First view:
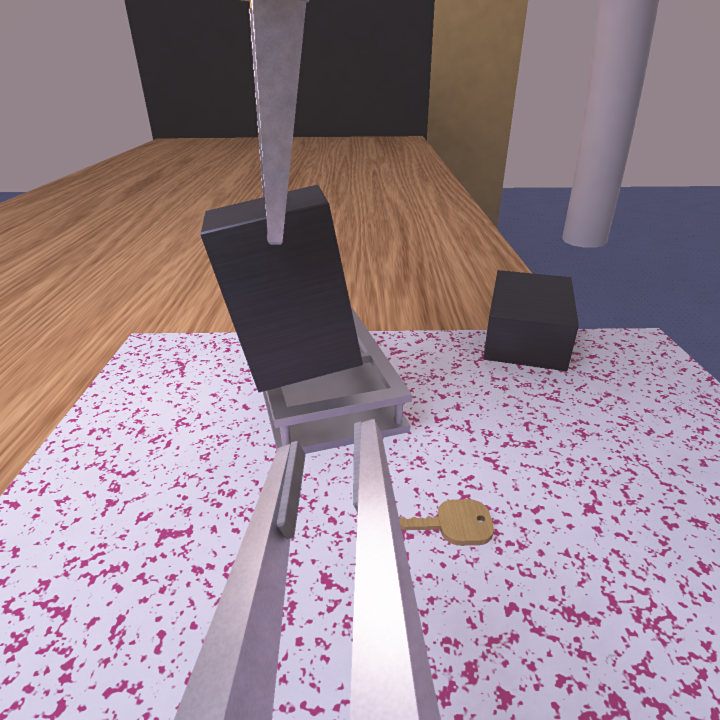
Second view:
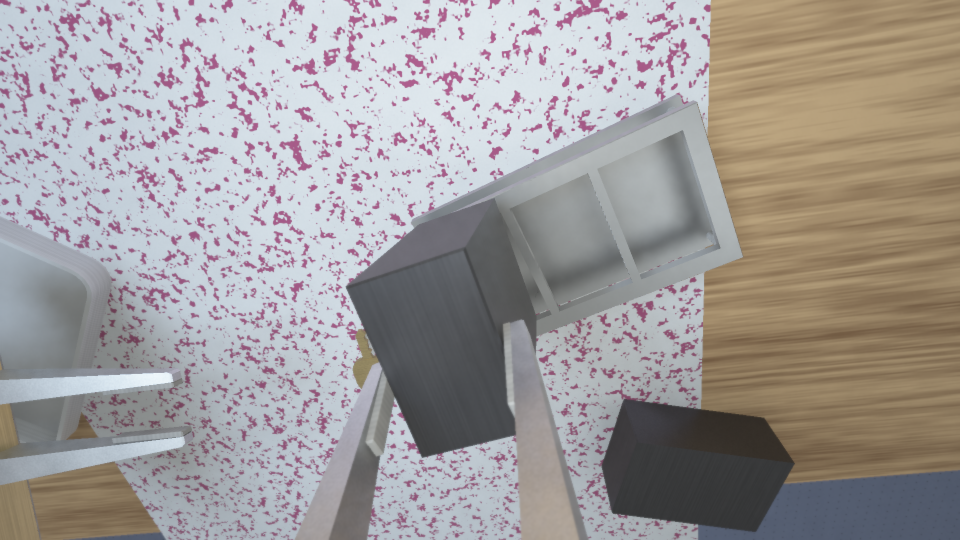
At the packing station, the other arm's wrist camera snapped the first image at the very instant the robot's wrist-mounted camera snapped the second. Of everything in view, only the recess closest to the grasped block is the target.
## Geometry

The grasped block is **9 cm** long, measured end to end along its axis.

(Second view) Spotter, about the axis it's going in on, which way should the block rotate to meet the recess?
Counterclockwise

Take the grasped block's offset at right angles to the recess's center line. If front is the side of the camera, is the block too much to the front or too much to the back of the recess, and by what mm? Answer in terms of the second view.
Too much to the front, 11.9 mm.

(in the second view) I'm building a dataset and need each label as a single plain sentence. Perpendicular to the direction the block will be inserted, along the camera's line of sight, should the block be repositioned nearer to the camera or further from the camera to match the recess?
It should be repositioned further from the camera.

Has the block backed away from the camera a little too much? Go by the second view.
No

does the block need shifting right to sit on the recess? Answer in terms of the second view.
yes

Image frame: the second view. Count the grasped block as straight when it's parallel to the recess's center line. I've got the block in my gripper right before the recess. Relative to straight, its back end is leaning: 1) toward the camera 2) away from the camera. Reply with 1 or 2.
1

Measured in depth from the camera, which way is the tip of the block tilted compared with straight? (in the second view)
Away from the camera

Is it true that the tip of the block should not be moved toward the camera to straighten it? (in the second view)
No

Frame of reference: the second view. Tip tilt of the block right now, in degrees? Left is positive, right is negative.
-5°
